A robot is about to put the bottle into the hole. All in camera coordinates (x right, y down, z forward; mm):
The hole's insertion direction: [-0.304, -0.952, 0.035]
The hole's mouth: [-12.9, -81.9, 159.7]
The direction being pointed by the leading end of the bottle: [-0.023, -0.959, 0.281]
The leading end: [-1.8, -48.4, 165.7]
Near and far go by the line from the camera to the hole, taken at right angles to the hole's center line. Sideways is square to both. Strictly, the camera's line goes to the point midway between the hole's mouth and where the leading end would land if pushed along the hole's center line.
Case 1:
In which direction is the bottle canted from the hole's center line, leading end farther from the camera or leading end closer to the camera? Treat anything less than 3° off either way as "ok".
Farther
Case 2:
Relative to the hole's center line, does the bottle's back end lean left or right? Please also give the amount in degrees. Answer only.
Left, 14.4°
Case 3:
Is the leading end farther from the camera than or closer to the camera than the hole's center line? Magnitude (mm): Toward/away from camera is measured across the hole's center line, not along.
Farther, 7.3 mm
